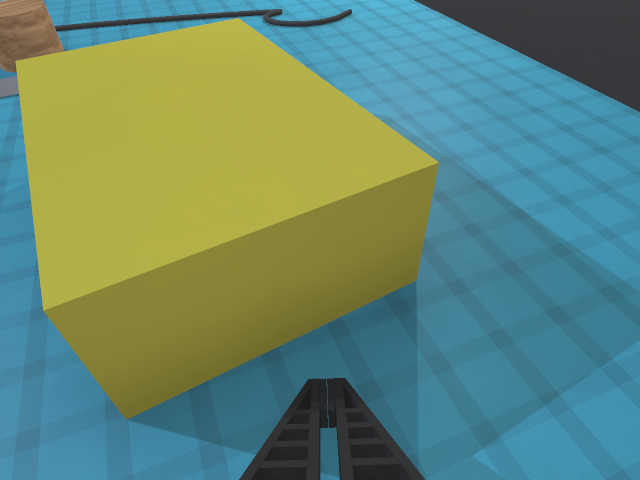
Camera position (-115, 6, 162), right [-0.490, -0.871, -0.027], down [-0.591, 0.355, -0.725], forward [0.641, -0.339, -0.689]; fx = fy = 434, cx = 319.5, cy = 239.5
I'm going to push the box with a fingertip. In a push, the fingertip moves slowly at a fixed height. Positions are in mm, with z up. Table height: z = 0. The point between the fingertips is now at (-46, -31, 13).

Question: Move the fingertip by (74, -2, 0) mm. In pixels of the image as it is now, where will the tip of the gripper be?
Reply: (253, 260)

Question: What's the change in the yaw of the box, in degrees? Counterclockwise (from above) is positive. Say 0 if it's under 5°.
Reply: 0

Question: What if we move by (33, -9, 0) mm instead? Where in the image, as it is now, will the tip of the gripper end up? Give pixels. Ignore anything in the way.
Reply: (306, 313)

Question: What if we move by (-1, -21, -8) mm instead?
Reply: (375, 373)
